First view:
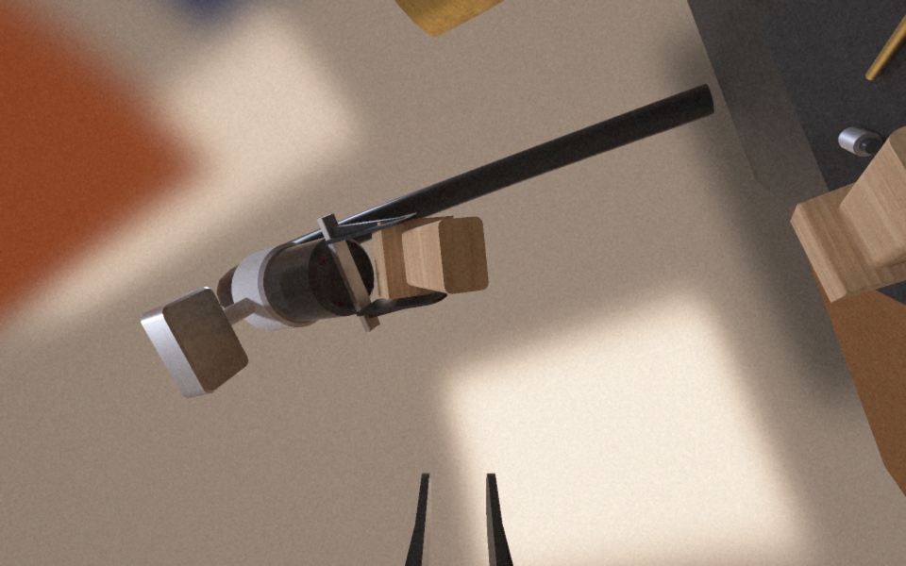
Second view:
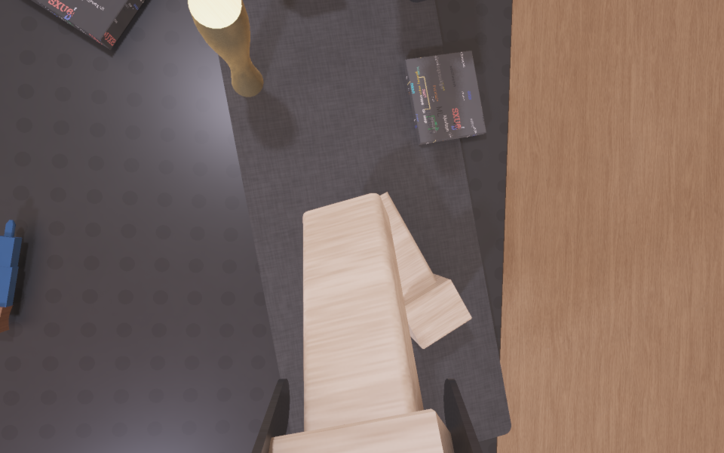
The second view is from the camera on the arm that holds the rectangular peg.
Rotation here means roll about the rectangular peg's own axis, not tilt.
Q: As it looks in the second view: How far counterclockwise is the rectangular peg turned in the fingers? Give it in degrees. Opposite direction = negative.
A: 17
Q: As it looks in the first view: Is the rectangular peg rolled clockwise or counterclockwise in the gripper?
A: clockwise
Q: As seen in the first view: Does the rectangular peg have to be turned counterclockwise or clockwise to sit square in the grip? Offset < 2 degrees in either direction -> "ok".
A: counterclockwise
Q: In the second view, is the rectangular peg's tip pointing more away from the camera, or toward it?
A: away
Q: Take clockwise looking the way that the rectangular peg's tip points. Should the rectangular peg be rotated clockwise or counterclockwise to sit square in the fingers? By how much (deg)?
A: clockwise, 17 degrees
